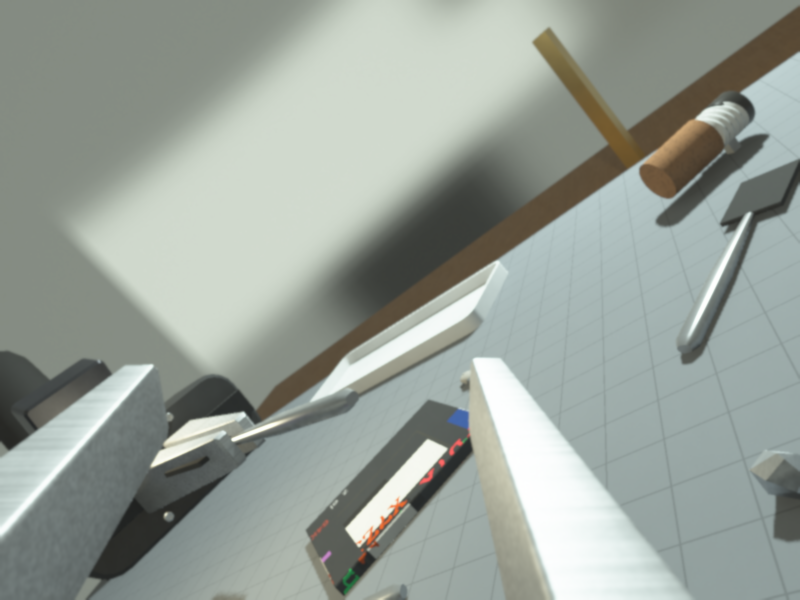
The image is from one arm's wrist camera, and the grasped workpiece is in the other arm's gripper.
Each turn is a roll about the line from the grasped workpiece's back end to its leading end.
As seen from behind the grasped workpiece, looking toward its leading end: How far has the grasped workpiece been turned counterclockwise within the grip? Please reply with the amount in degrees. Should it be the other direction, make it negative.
4
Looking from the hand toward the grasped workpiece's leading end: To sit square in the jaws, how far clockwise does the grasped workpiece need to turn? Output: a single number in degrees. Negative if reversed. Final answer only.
4
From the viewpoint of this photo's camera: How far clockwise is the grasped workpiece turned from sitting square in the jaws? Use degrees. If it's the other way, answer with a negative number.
4
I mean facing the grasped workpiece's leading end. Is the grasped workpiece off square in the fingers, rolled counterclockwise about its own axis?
No
